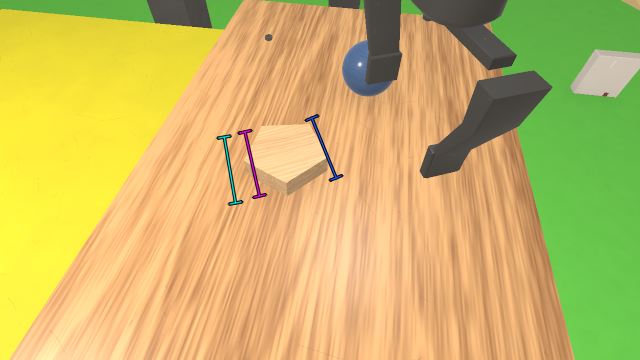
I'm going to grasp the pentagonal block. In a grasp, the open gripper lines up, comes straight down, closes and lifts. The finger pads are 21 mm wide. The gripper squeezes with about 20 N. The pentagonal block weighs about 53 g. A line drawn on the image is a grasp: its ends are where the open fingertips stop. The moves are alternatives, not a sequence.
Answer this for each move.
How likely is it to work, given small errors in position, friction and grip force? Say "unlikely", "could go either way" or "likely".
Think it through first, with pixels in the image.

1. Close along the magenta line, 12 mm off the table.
Open fingertips: (245, 131) and (259, 196)
Way in: clear.
The fingers overlap it by 8 mm from their tips.
They meet a corner or a slope.
That's too steep for friction to hold.
Answer: unlikely

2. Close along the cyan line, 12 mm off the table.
Open fingertips: (224, 137) and (235, 202)
Way in: clear.
Between the pads: nothing. They close 4 mm to the side of it.
Answer: unlikely
